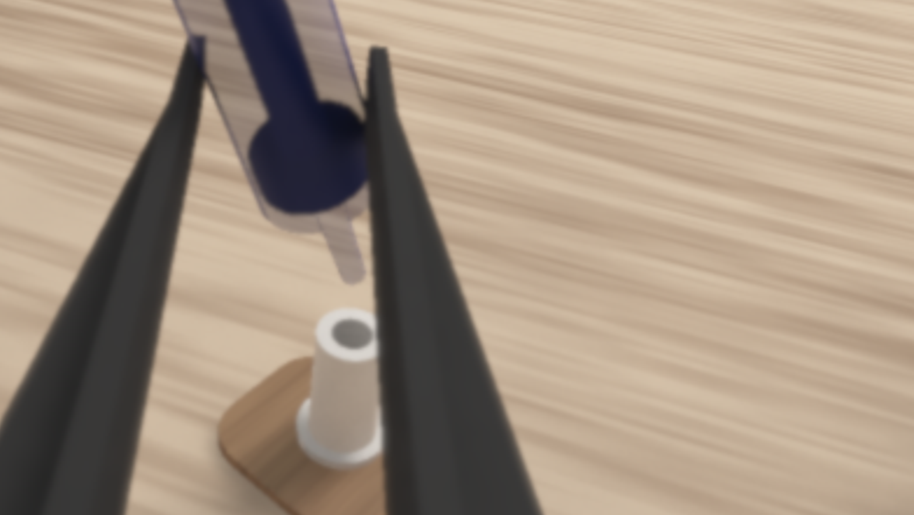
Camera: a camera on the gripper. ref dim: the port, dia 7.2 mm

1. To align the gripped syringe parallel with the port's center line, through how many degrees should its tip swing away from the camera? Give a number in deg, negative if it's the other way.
-14

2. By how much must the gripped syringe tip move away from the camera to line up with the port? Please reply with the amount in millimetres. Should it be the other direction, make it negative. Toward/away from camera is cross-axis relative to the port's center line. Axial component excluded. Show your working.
Tip at [353, 274], port at [352, 333]
Gap along the axis ≈ 11.1 mm
Pushed straight in, it lands at [348, 327]
Its miss has a component of 6.0 px away from the camera
Scale that way ≈ 4.2 px/mm
Offset = 6.0 / 4.2 = 1.4 mm
Answer: -1.4
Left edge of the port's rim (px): [331, 331]
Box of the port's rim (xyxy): [331, 318, 373, 349]
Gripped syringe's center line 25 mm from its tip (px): [315, 169]
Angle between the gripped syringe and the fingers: 83°
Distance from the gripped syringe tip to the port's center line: 1.6 mm
